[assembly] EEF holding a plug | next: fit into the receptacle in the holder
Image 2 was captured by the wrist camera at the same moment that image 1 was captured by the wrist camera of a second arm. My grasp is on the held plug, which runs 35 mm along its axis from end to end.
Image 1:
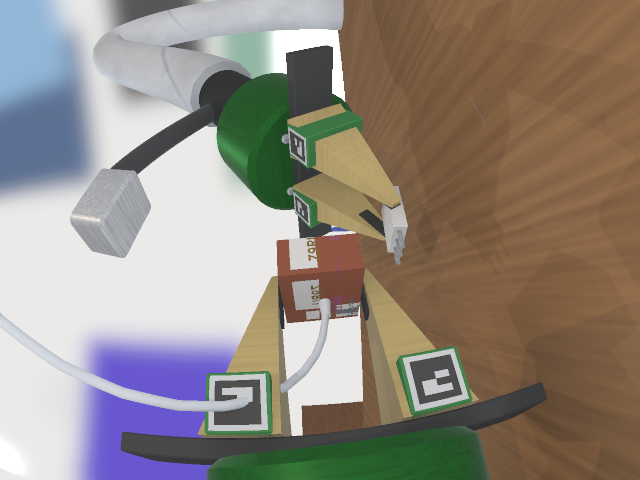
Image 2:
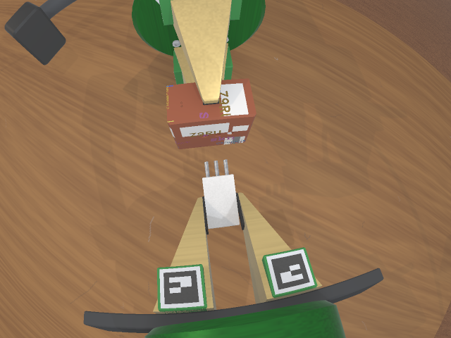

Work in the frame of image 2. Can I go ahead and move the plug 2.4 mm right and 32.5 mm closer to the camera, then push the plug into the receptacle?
No. Swing the plug's back end 7° closer to the camera, pivoting on its tip. Then make that move, and slide it straight in.
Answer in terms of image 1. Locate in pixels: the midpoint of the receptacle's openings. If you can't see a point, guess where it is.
x=319, y=266
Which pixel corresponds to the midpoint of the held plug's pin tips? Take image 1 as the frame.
x=400, y=255
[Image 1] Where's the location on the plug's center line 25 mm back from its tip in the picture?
x=392, y=212
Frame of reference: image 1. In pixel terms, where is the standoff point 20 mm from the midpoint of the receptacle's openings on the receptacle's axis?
x=314, y=229
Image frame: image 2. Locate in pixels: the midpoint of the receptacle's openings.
x=217, y=134
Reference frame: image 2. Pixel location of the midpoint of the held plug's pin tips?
x=215, y=160
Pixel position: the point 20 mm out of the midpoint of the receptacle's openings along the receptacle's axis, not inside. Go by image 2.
x=224, y=184
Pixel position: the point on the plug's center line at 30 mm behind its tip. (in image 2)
x=222, y=217
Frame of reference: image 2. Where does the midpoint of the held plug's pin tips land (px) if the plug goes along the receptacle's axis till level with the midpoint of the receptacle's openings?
x=215, y=158
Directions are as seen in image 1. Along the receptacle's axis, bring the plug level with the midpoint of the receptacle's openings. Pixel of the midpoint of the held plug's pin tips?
x=401, y=257
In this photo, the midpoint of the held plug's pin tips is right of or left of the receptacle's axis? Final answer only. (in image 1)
right
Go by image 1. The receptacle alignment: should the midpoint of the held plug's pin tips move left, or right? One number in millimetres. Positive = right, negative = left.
-31.9
